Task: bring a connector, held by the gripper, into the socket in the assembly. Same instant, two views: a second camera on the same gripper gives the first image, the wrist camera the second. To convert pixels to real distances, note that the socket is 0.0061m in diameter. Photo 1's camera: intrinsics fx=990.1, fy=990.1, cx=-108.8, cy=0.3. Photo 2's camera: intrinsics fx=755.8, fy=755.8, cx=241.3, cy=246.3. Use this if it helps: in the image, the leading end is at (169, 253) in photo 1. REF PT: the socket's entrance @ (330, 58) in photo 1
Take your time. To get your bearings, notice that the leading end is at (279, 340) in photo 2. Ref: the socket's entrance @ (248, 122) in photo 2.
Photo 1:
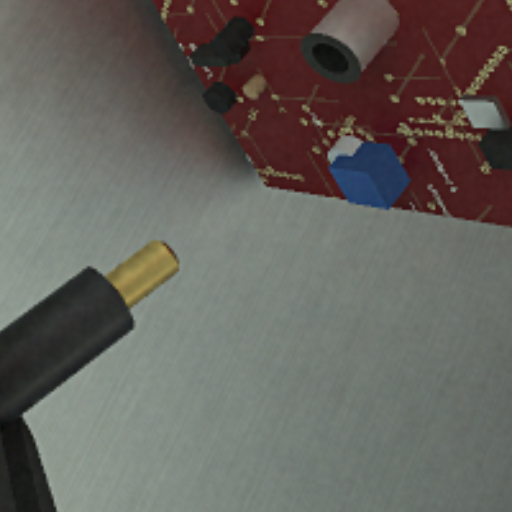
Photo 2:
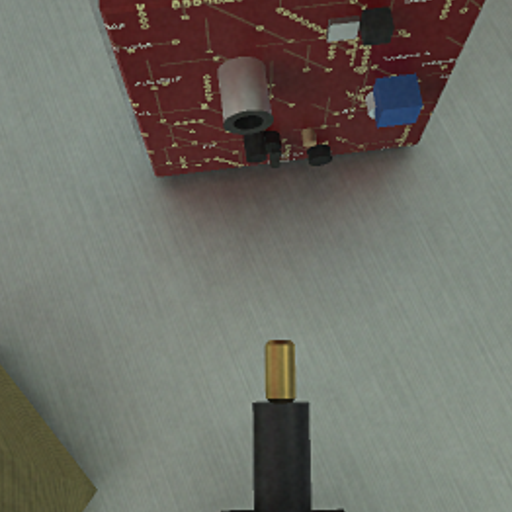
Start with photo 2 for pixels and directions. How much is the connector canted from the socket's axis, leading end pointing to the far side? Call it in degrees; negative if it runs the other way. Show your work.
If it were straight, the connector would be seen about 80° from end-on
It's seen about 89° from end-on
Its back end leans 89 - 80 = 9° to the far side, so its leading end points to the near side
So: -9

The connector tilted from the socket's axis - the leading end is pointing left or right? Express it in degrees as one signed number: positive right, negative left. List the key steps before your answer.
Leading end at (279, 340)
20 mm back along its center line: (281, 454)
If it were straight, that would be at (296, 454)
The difference has a component of 14.3 px left
At about 5.74 px/mm, that's 14.3 / 5.74 = 2.5 mm
Its back end leans asin(2.5 / 20) = 7° that way, so its leading end points right
So: +7

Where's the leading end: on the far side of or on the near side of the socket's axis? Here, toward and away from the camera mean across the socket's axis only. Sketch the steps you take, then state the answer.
Photo 2: leading end at (279, 340), socket at (248, 122)
Photo 1: leading end at (169, 253), socket at (330, 58)
Let g be the gap along the axis, d the offset away from photo 2's camera, and s the offset to the right in photo 2
s ≈ 0.0 mm
In photo 2 it looks 39.1 mm out along the axis: 0.89 g + 0.45 d = 39.1
In photo 1 it looks 0.8 mm across the axis (right is positive): -0.56 d + 0.83 s = 0.8
Solving: g = 44.7 mm, d = -1.4 mm
So: Near side
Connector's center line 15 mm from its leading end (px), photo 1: (87, 314)
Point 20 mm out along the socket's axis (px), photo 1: (259, 139)
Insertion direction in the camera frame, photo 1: [0.71, -0.60, 0.37]
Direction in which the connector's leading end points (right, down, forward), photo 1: [0.83, -0.50, 0.26]
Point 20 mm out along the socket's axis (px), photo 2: (261, 216)
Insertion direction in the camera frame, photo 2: [-0.13, -0.95, 0.30]
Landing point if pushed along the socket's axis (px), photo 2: (248, 119)
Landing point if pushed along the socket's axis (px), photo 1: (337, 58)

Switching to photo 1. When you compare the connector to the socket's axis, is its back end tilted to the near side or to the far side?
Far side

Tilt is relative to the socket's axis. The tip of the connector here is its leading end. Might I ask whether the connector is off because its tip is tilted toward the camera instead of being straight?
Yes

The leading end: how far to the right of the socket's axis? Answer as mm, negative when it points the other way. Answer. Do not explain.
+0.8

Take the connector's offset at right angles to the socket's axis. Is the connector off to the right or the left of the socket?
It's off to the right.
